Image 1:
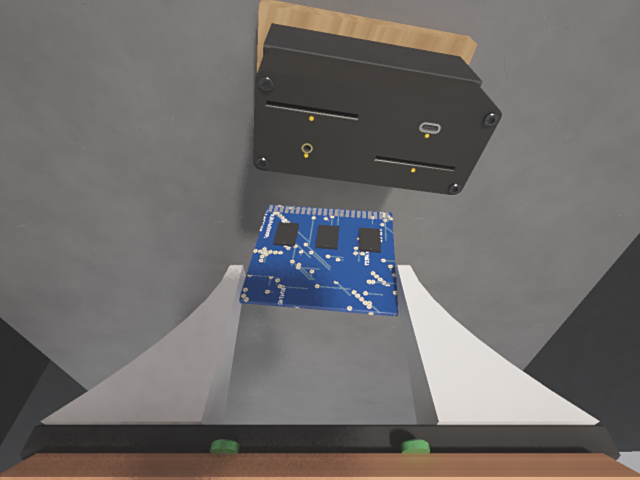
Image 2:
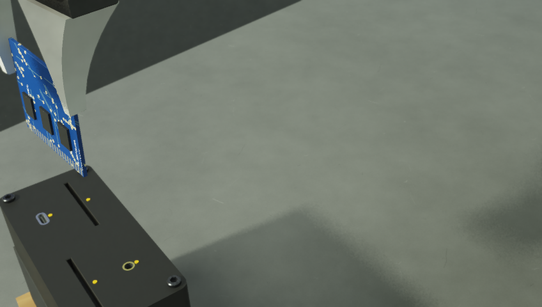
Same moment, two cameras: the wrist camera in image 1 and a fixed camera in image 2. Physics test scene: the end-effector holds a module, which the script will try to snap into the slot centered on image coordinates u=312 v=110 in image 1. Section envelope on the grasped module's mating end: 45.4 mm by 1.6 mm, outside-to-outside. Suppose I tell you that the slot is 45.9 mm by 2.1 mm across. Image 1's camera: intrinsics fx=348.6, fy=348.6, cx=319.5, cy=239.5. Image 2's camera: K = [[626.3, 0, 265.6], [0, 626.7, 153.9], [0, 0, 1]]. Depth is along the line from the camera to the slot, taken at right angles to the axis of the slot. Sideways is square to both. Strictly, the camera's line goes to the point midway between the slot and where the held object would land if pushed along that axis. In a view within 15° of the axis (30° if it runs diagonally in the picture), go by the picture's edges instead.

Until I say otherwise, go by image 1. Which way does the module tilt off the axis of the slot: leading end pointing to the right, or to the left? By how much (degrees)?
Right, 6°
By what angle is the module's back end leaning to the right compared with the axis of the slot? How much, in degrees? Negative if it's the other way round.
-6
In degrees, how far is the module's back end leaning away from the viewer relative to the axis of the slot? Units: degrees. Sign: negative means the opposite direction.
2
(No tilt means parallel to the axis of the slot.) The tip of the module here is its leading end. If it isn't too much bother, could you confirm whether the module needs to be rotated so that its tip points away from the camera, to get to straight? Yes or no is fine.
Yes
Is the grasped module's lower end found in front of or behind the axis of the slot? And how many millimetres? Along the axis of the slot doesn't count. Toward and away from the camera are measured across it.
Behind, 6.5 mm
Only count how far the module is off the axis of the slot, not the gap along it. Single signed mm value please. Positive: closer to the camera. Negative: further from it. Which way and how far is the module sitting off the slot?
-6.5
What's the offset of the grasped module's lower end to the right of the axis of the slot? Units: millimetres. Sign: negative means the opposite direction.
7.1
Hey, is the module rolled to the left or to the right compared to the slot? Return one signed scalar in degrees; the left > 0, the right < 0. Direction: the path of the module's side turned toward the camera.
9
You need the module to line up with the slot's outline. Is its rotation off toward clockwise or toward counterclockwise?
It's off toward counterclockwise.
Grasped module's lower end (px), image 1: [329, 209]
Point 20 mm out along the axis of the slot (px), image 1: [312, 129]
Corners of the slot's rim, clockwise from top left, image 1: [266, 101], [358, 115], [357, 119], [266, 105]
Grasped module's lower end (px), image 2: [56, 150]
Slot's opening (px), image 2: [86, 286]
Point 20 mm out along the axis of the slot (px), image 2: [77, 254]
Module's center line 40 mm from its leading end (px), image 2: [39, 65]
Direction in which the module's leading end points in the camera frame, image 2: [-0.05, 0.79, 0.61]
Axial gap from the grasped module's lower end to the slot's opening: 69.8 mm
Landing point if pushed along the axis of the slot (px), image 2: [90, 271]
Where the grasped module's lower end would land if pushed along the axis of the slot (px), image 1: [326, 122]
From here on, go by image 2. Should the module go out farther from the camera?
No
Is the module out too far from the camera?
Yes
